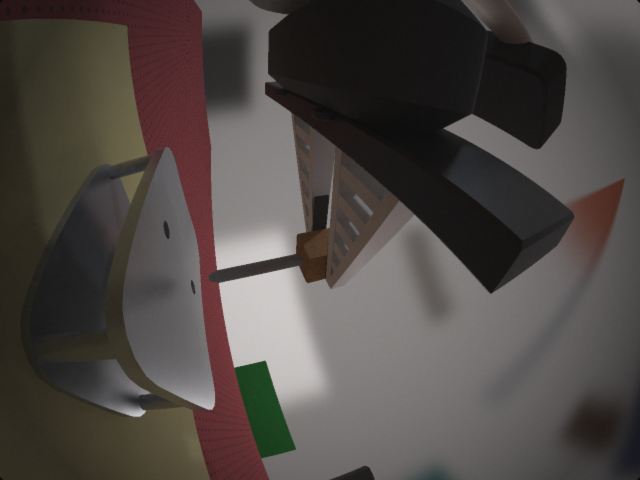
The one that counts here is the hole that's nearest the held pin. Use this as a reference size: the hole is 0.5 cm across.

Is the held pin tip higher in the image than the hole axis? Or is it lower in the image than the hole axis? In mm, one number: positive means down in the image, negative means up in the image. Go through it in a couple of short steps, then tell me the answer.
Tip at (209, 278), hole at (193, 287)
Gap along the axis ≈ 6.5 mm
Pushed straight in, it lands at (191, 281)
Its miss has a component of 5.4 px up in the image
Scale that way ≈ 3.0 px/mm
Offset = 5.4 / 3.0 = 1.8 mm
So: -1.8
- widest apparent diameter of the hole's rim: 15 px
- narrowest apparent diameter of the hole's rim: 3 px
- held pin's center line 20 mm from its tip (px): (266, 266)
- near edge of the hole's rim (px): (191, 287)
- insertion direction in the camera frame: [-0.93, 0.19, -0.31]
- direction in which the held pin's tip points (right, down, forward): [-0.93, 0.18, -0.33]
